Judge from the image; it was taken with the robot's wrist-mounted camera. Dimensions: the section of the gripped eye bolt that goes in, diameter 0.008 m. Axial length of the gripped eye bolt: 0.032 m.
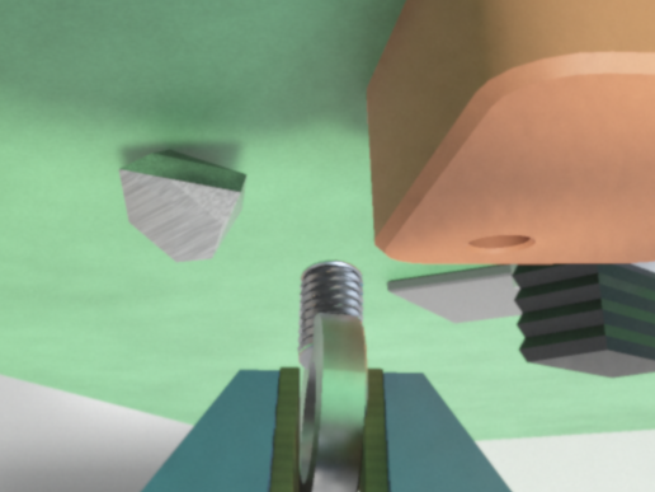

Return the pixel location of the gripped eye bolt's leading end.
(332, 276)
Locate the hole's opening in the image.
(499, 244)
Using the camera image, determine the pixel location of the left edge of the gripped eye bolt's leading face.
(301, 277)
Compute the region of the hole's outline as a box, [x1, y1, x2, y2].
[468, 236, 531, 252]
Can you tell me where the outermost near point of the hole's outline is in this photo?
(501, 236)
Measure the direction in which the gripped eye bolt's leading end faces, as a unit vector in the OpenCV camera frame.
[0.01, -0.78, 0.63]
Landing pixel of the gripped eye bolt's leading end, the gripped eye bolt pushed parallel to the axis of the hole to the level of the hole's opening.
(329, 223)
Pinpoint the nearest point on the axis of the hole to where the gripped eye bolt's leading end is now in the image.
(504, 293)
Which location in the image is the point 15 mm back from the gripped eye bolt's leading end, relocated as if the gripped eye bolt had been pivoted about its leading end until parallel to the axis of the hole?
(336, 397)
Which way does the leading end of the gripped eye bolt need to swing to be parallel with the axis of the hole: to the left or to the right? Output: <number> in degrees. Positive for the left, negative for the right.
1
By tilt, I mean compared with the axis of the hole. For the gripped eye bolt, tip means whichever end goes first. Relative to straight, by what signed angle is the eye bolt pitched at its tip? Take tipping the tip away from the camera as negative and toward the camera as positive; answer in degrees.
-21°
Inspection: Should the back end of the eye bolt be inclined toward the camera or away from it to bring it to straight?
The back end should be inclined 21° away from the camera.
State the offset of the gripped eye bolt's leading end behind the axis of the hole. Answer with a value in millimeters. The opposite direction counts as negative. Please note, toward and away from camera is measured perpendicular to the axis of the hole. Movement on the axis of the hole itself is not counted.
-16
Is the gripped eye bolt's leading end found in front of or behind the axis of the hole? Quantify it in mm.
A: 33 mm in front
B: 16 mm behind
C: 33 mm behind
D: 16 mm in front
D
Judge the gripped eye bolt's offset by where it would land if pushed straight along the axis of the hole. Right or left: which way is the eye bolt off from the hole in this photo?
It's off to the left.
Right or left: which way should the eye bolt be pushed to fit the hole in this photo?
It should be pushed to the right.
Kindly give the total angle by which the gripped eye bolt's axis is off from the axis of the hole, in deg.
21
